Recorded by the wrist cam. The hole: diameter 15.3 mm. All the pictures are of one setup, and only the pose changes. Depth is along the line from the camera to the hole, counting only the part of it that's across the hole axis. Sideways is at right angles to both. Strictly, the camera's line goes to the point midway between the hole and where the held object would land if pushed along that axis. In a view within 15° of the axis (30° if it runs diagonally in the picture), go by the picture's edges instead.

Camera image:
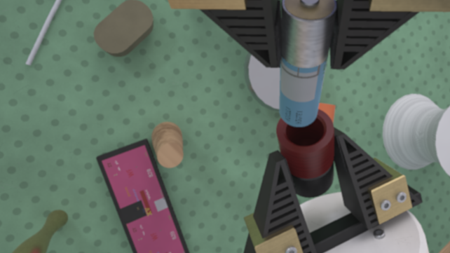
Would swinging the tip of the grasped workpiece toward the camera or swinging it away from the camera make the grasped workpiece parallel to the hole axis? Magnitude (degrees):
Toward, 6°

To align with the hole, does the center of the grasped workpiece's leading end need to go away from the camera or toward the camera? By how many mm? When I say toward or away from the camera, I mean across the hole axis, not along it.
Toward, 1 mm

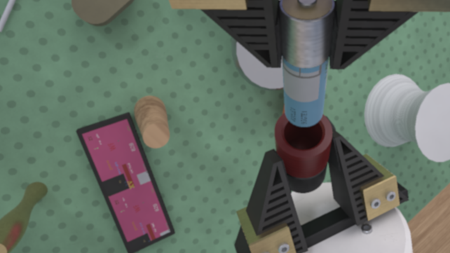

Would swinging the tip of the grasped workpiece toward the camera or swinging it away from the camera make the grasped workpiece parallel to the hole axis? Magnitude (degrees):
0°

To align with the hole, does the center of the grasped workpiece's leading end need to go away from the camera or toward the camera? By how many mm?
Toward, 3 mm

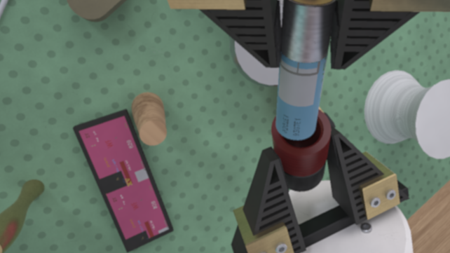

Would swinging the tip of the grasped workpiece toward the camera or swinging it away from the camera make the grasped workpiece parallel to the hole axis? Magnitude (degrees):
Away, 14°

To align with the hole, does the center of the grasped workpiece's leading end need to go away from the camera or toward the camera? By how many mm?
Away, 3 mm

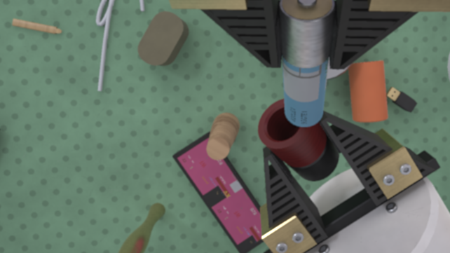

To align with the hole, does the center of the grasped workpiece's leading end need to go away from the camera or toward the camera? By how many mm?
Away, 6 mm

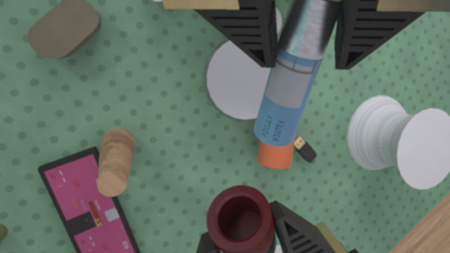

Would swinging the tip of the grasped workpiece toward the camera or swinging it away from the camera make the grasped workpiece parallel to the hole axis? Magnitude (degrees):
Away, 18°

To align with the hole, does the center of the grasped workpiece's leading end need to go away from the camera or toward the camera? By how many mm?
Toward, 18 mm

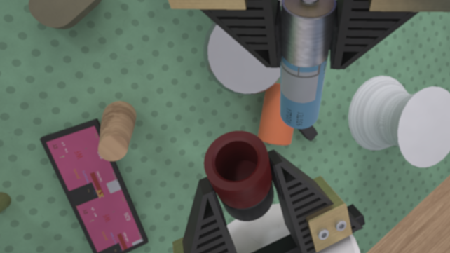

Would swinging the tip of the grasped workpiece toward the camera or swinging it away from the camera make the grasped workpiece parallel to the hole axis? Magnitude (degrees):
Away, 2°

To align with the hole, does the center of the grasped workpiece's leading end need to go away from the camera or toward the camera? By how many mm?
Toward, 13 mm

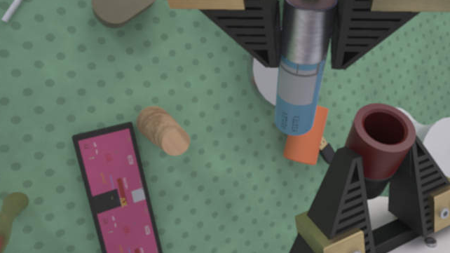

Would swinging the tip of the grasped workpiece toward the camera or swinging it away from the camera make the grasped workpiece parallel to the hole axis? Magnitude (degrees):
Away, 2°

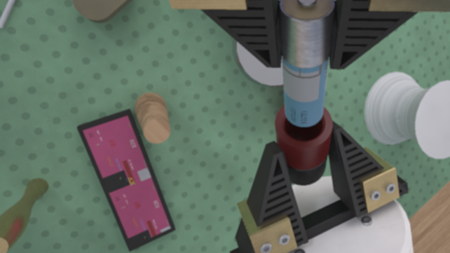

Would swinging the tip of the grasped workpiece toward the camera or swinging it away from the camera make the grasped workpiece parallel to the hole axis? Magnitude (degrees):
0°

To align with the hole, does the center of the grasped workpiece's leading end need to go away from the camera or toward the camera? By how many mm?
0 mm
